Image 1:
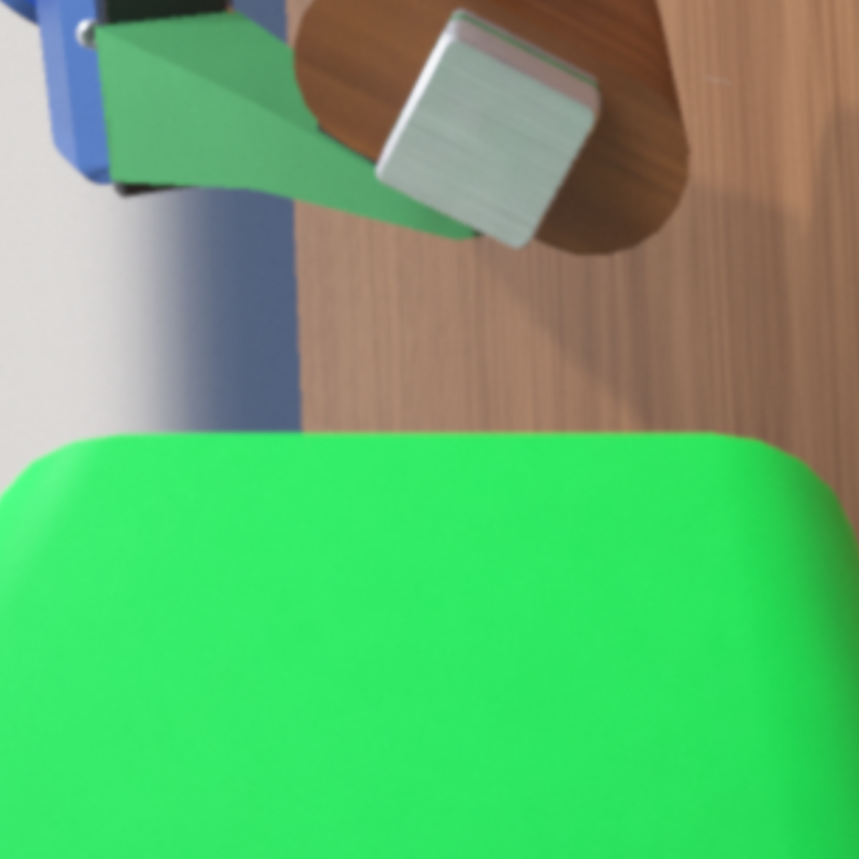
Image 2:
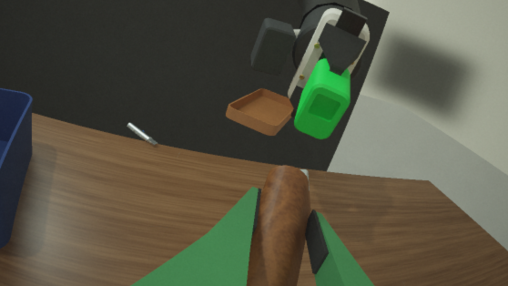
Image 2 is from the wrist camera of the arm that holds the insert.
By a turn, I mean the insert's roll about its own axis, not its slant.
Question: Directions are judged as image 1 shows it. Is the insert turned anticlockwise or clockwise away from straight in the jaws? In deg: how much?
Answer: Clockwise, 28.0 degrees

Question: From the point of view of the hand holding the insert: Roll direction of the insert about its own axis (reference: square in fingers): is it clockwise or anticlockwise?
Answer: Anticlockwise
